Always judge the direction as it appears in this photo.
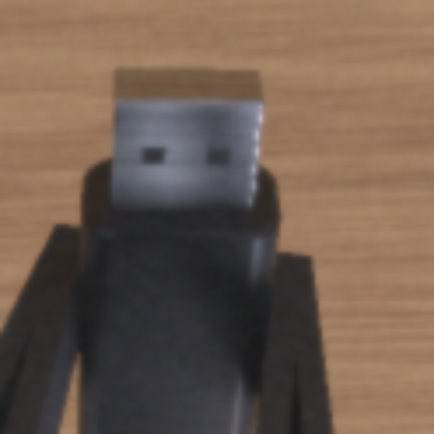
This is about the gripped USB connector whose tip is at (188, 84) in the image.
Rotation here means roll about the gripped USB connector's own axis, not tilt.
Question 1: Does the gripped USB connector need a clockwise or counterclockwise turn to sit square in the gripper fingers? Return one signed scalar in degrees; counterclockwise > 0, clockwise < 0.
-9
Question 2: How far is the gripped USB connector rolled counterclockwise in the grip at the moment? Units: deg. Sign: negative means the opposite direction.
9
